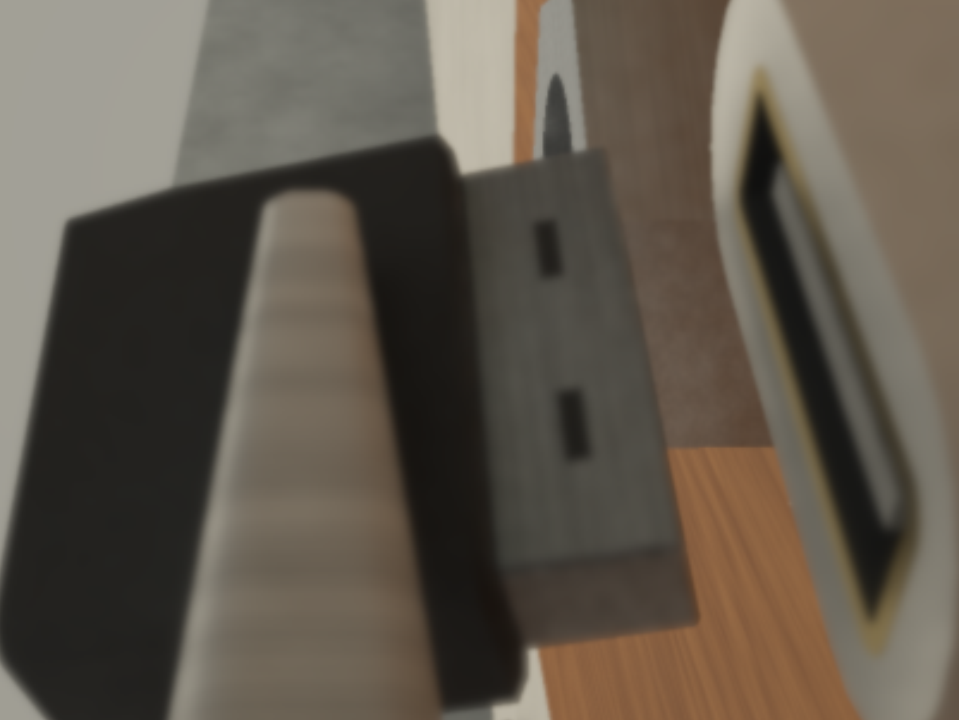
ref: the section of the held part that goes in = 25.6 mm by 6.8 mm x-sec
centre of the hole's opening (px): [809, 325]
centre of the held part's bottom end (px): [649, 362]
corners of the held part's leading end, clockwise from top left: [605, 141], [623, 228], [702, 630], [685, 545]
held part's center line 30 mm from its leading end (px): [80, 459]
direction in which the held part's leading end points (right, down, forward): [0.97, -0.19, -0.17]
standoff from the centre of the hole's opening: 5.5 mm
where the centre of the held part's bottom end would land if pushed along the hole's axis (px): [760, 360]
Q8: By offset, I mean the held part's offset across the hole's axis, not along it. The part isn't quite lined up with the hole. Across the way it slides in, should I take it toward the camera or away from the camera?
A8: toward
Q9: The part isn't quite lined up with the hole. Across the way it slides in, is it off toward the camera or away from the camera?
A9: away
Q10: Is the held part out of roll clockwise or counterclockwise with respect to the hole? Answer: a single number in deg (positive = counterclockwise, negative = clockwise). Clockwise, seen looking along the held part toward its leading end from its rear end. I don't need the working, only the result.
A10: -4
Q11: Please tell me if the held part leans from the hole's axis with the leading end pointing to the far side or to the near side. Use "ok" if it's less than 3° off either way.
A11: near side
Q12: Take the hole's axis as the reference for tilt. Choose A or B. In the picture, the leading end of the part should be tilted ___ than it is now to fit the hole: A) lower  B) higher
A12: A
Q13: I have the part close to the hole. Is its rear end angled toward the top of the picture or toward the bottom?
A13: Bottom
